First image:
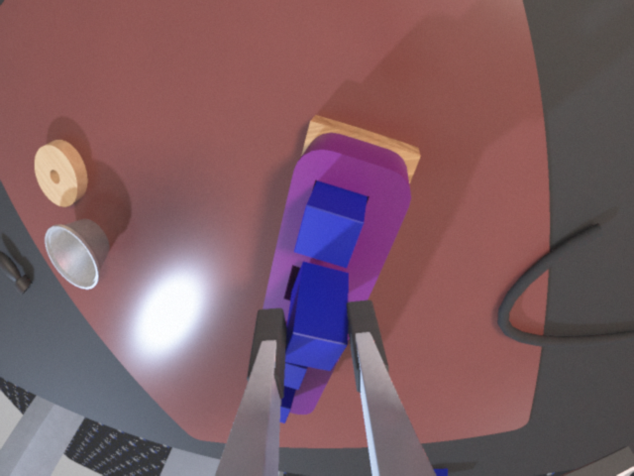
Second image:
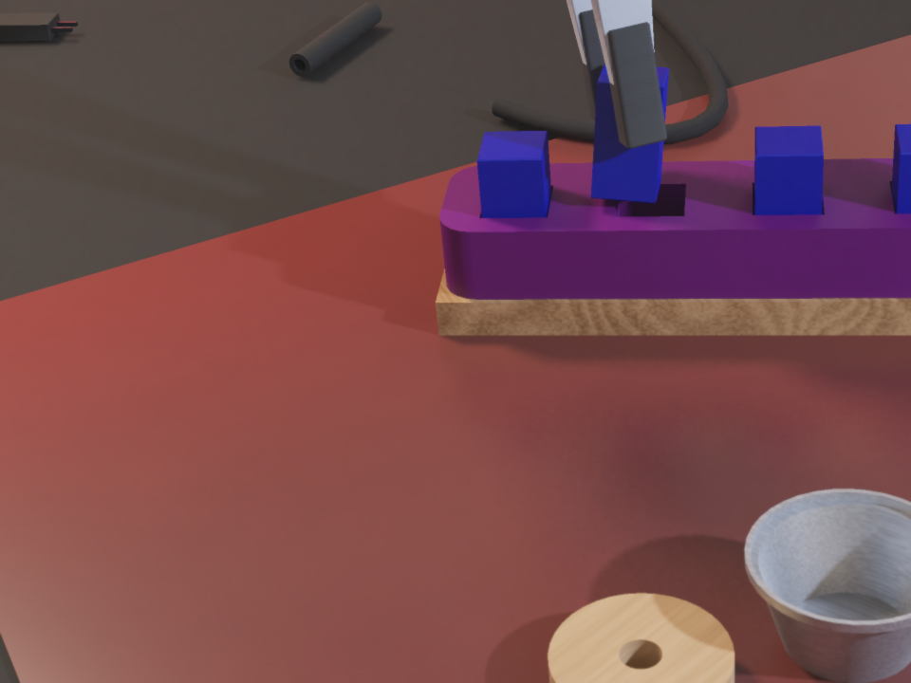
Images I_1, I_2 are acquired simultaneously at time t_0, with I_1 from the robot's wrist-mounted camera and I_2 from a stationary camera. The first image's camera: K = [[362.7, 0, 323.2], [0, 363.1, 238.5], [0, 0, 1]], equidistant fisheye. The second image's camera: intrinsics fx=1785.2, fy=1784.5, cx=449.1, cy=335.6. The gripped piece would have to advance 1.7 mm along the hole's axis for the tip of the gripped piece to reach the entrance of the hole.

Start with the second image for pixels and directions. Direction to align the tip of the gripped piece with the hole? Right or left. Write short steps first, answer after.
Tip at (626, 190), hole at (650, 200)
Gap along the axis ≈ 1.7 mm
Pushed straight in, it lands at (626, 196)
Its miss has a component of 24.0 px left
Scale that way ≈ 4.11 px/mm
Offset = 24.0 / 4.11 = 5.8 mm
Final answer: Right
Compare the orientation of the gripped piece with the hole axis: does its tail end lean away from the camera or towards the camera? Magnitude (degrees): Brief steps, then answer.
Tip at (626, 190)
10 mm back along its center line: (628, 151)
If it were straight, that would be at (624, 153)
The difference has a component of 2.3 px away from the camera
At about 1.85 px/mm, that's 2.3 / 1.85 = 1.2 mm
Its tail end leans asin(1.2 / 10) = 7° that way, so its tip points towards the camera
Final answer: Away, 7 degrees
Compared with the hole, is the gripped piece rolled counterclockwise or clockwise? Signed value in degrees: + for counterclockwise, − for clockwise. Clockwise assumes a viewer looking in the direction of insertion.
-3
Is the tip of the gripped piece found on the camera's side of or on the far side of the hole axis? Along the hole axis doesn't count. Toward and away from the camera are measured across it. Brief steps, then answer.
The second image: tip at (626, 190), hole at (650, 200)
The first image: tip at (319, 282), hole at (310, 289)
Let g be the gap along the axis, d the offset away from the second image's camera, and s the offset to the right in the second image
s ≈ -5.9 mm
In the second image it looks 2.7 mm out along the axis: 0.88 g + 0.47 d = 2.7
In the first image it looks 2.3 mm across the axis (right is positive): 1.0 d + 0.04 s = 2.3
Solving: g = 1.7 mm, d = 2.5 mm
Final answer: Far side
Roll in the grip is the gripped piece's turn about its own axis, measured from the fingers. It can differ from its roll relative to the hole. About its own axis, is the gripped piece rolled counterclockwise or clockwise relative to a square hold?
Clockwise
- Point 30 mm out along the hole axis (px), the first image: (291, 353)
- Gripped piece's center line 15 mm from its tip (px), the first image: (316, 315)
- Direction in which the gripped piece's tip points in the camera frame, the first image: [0.05, -0.62, 0.78]
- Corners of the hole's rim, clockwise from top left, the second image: (618, 184), (686, 183), (684, 216), (614, 217)
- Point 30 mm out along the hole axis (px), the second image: (647, 87)
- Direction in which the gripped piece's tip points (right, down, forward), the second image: [-0.02, 0.90, 0.43]
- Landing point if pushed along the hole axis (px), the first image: (320, 279)
